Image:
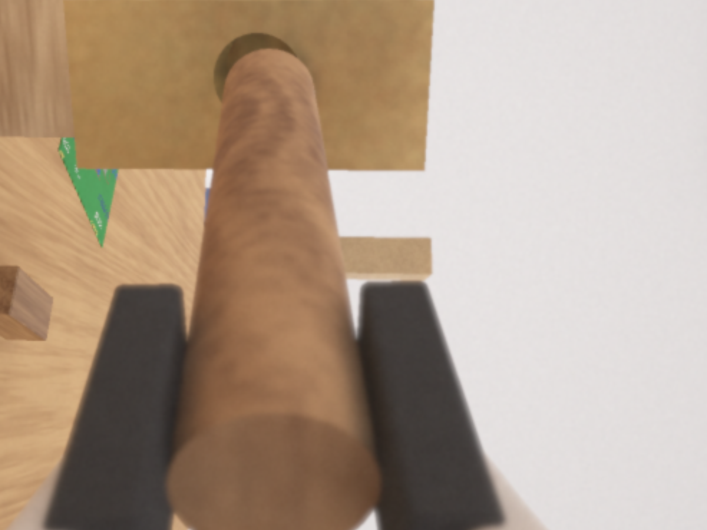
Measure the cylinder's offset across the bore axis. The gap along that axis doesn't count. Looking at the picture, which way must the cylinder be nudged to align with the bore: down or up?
Up
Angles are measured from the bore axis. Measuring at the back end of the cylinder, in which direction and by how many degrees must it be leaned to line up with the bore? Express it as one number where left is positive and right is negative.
+3°
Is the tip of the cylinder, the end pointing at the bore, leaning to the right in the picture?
No
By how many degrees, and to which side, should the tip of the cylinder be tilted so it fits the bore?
3° to the right
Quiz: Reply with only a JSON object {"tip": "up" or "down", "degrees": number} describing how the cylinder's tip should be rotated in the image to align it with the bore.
{"tip": "down", "degrees": 13}
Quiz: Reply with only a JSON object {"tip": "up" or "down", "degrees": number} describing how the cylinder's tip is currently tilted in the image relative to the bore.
{"tip": "up", "degrees": 13}
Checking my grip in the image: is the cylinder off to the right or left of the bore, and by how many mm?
Right, 3.0 mm
